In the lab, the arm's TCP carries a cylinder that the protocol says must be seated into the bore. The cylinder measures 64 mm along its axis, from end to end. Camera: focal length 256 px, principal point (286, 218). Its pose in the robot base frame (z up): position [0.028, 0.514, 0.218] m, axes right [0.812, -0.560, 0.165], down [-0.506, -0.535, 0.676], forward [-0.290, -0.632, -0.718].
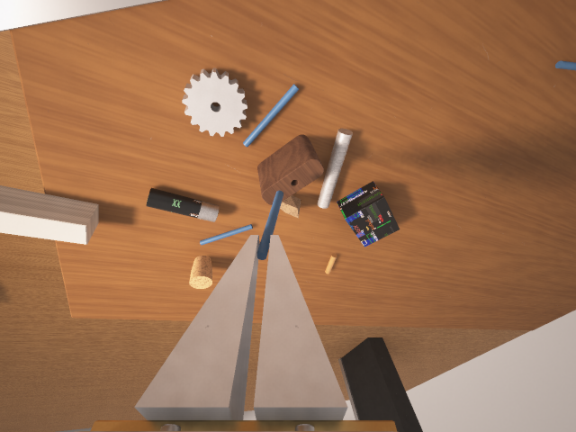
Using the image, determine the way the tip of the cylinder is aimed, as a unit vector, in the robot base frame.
[0.18, -0.26, -0.95]
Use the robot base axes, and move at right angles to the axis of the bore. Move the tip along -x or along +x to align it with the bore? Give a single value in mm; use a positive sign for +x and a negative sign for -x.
8
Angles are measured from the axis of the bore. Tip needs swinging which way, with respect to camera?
Toward the camera.
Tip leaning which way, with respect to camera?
Away from the camera.
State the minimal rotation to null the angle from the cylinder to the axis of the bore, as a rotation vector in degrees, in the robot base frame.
[15, 10, 0]
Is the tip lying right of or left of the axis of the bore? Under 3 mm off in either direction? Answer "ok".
left
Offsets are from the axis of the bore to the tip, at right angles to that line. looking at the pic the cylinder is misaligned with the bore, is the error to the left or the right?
to the left
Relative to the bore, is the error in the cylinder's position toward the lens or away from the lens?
Toward the lens
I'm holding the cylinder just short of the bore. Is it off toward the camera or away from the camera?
It's off toward the camera.
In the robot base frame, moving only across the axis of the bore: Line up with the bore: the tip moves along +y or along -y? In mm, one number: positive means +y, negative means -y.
-18
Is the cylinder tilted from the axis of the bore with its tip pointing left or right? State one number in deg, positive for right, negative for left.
15
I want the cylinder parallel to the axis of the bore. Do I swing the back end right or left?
right
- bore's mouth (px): (294, 183)
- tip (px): (279, 193)
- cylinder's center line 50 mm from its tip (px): (266, 238)
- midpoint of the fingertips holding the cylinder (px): (265, 240)
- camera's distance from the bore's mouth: 21.7 cm
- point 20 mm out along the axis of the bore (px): (299, 197)
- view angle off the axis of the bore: 37°
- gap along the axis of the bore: 25 mm
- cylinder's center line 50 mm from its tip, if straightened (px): (292, 244)
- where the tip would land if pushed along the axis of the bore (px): (275, 174)
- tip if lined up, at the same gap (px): (301, 202)
